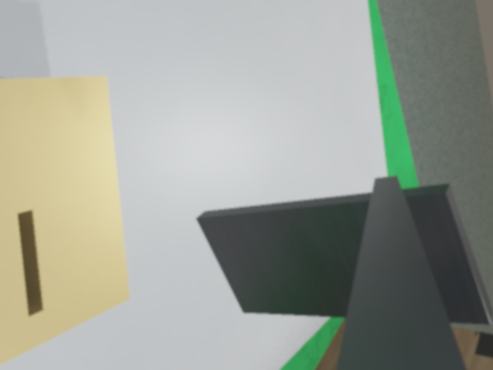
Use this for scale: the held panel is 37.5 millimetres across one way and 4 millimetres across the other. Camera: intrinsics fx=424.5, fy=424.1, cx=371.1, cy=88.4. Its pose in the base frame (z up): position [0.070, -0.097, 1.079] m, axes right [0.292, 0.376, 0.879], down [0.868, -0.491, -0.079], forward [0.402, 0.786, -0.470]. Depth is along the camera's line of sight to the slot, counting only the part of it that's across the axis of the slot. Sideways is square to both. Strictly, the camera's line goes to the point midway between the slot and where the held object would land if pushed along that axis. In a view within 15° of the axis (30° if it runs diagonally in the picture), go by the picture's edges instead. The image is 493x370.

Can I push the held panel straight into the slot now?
Not yet. Swing the held panel's back end 7 degrees toward the bottom of the picture and 4 degrees further from the camera, pivoting on its tip. Roll it 17 degrees clockwise, as seen from its back end. Move the held panel 11.1 mm toward the bottom of the picture and 18.7 mm nearer to the camera. Then push it straight in.

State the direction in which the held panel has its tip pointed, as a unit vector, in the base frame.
[0.12, -0.06, -0.99]

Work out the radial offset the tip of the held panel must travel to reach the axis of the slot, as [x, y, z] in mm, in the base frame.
[-10.0, -19.3, 0.0]

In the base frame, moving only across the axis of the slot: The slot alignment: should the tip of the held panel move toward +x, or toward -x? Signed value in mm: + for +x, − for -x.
-10.0

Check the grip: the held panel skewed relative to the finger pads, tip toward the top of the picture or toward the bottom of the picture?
Down

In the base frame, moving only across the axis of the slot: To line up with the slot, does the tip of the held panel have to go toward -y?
Yes
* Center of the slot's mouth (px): (30, 262)
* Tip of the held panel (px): (223, 262)
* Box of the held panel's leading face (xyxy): [195, 210, 250, 313]
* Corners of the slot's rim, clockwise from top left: (17, 213), (32, 210), (42, 310), (29, 316)
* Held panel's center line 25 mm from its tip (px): (281, 261)
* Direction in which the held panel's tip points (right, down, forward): [-0.86, 0.21, 0.46]

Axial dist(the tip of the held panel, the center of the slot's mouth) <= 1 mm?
No
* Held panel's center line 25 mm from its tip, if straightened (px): (282, 272)
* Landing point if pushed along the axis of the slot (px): (92, 241)
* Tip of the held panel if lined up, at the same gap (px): (164, 293)
